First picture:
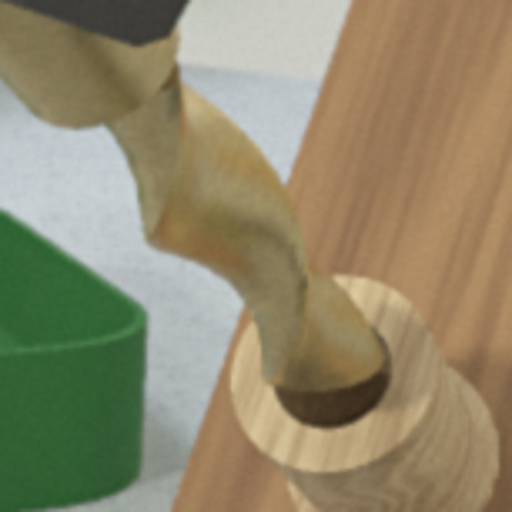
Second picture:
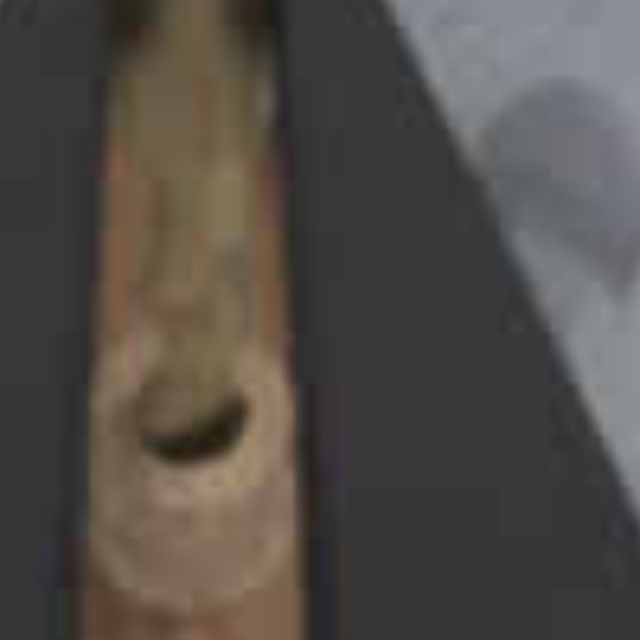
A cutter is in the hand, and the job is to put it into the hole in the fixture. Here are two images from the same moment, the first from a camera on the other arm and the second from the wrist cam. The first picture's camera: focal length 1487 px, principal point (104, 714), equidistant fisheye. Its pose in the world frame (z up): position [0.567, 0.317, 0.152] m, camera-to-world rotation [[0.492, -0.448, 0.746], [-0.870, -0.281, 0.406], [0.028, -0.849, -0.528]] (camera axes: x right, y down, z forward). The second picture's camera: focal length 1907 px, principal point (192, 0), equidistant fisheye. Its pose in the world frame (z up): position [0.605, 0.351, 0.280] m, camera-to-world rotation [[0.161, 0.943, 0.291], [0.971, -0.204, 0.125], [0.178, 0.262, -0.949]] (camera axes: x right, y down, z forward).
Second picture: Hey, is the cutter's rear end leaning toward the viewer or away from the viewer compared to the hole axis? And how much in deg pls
0 degrees
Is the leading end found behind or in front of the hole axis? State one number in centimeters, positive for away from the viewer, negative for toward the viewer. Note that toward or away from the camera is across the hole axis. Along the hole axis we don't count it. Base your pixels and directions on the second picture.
0.02
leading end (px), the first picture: (325, 366)
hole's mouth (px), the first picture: (331, 371)
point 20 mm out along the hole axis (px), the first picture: (273, 289)
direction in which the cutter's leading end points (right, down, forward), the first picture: [0.40, 0.17, 0.90]
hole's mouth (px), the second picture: (189, 412)
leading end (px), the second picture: (189, 403)
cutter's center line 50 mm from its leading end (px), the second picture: (190, 150)
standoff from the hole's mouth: 0.19 cm
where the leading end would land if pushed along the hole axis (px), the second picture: (189, 410)
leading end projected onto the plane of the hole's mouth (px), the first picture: (330, 373)
